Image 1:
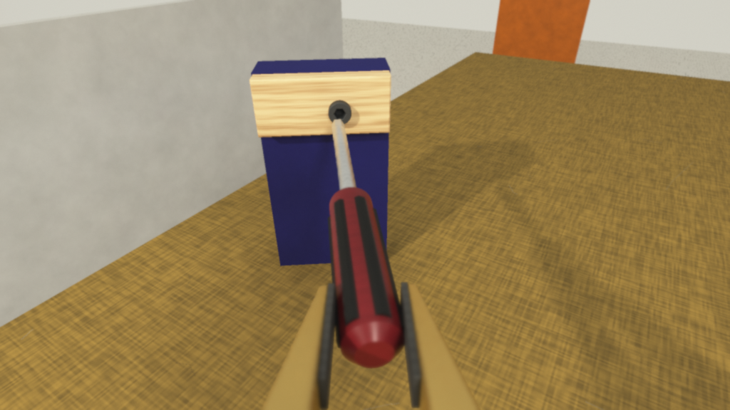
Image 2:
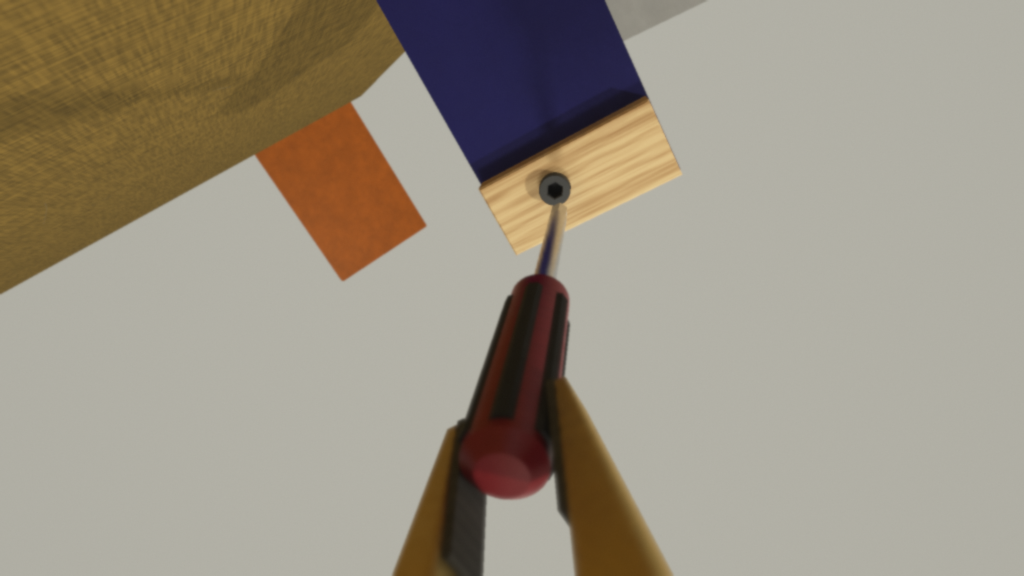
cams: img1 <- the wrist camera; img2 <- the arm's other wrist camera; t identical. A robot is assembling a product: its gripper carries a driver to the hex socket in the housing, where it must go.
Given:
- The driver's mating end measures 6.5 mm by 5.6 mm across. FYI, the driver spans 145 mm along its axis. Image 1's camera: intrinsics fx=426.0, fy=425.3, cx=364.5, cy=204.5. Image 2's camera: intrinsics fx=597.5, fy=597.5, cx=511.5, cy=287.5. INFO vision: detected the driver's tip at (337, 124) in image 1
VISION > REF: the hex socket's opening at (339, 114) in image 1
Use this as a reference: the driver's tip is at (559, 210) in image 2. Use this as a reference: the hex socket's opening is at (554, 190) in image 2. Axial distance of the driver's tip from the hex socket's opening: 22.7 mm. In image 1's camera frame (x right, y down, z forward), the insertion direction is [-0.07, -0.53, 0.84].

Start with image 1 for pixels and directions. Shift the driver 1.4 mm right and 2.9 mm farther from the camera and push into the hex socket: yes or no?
No. Tilt the driver's rear end 3 degrees left, pivoting on its leading end. Then make that move, and slide it straight in.
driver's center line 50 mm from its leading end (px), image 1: (344, 168)
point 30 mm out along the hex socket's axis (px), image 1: (340, 135)
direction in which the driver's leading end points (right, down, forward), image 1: [-0.11, -0.53, 0.84]
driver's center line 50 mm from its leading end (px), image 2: (548, 259)
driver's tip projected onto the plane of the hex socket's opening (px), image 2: (560, 195)
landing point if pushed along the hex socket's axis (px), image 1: (337, 109)
